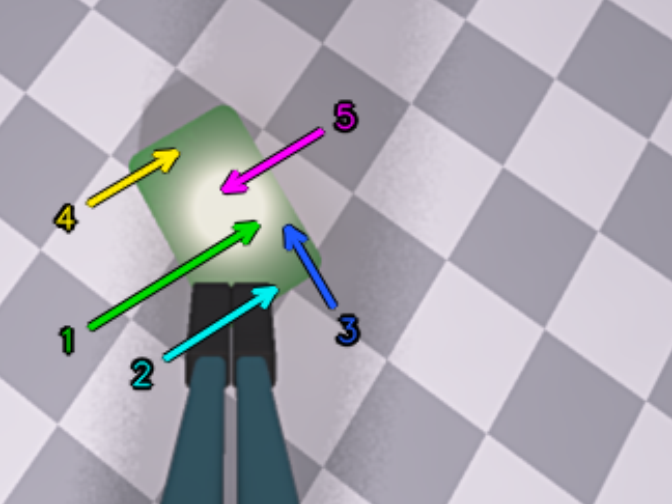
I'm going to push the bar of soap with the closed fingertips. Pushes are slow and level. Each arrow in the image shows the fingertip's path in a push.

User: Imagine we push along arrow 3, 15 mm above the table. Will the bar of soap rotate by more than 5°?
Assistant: Yes
